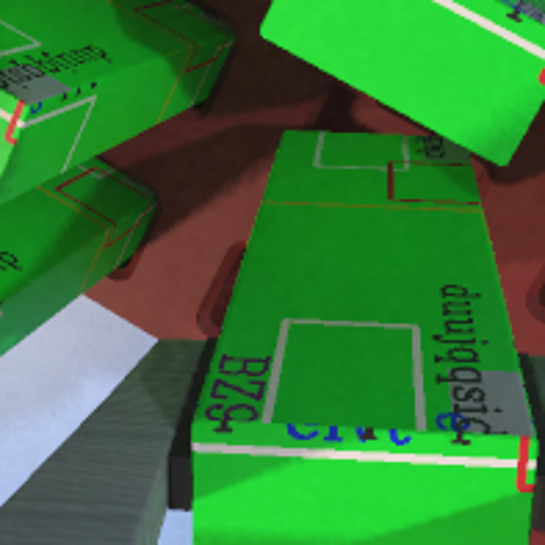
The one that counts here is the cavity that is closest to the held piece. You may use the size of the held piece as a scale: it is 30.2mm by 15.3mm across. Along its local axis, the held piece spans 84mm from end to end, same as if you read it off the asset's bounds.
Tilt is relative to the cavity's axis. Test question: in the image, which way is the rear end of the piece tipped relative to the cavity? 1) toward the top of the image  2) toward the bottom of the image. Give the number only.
2
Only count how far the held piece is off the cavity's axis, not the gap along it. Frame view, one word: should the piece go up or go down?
down
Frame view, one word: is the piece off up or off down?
up
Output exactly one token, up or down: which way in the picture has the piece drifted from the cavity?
up
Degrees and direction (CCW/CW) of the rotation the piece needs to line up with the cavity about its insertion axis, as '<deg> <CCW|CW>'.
24 CW
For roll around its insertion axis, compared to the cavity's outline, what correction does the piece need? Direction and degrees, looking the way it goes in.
Clockwise 24°
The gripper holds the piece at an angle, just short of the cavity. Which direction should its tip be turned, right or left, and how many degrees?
Right, 11 degrees
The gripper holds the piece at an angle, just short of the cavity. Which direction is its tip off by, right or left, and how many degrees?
Left, 11 degrees
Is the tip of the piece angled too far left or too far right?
Too far left
